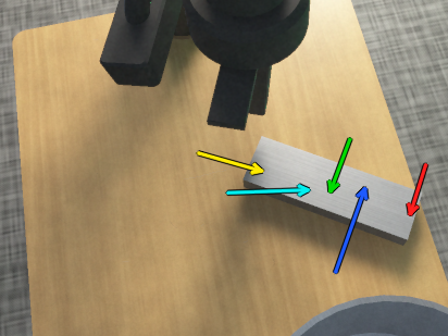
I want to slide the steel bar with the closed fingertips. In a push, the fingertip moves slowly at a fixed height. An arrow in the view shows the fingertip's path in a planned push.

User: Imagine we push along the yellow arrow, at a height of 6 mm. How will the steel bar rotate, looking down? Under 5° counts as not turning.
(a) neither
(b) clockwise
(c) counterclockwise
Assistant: a
